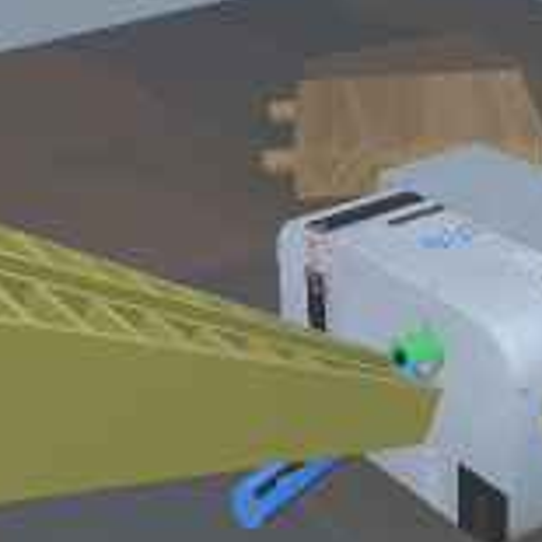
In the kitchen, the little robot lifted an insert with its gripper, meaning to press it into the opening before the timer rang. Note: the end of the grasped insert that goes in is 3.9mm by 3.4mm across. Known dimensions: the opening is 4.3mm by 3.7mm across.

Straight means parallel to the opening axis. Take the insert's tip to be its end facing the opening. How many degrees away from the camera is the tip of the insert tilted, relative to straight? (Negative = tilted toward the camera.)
13°
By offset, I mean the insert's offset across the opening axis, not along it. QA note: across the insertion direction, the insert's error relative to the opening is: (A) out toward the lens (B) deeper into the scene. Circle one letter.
A
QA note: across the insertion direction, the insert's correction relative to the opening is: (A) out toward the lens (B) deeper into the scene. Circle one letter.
B
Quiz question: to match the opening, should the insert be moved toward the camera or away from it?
Away from it
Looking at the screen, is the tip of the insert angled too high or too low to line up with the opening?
Too high
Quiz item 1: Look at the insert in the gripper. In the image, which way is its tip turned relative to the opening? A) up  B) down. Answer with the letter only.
A
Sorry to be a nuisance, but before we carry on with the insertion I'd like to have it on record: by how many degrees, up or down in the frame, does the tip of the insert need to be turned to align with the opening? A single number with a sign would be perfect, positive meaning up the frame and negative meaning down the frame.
-11°
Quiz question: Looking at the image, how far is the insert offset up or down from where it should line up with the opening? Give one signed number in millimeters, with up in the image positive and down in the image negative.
-2.5 mm
